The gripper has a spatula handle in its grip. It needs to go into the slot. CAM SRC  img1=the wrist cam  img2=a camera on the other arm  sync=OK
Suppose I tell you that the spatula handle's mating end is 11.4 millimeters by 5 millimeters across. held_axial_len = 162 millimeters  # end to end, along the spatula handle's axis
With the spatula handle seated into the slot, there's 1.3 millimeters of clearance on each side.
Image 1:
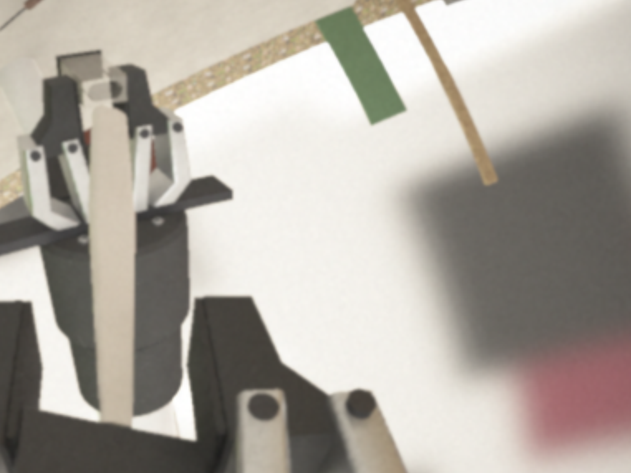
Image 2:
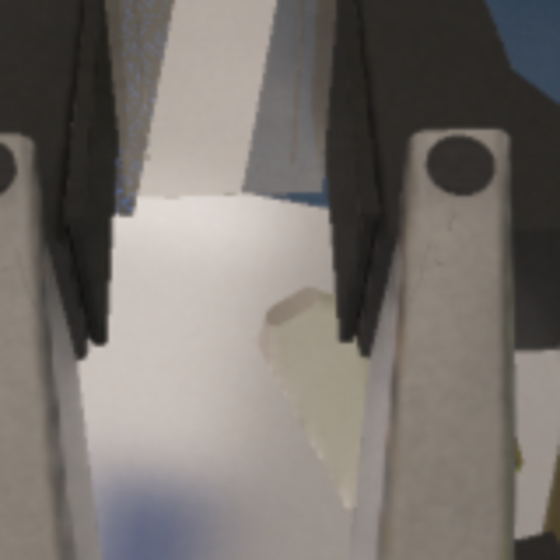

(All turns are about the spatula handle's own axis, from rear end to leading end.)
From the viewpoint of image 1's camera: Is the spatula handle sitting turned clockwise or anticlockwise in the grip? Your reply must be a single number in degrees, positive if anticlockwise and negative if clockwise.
-22
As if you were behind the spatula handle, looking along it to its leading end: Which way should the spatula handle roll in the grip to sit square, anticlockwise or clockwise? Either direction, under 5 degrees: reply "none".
anticlockwise
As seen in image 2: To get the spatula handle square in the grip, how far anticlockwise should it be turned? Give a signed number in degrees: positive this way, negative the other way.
-22
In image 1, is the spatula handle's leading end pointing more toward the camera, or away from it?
away
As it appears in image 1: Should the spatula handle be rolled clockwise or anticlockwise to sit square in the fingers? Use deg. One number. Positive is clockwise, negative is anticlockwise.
-22
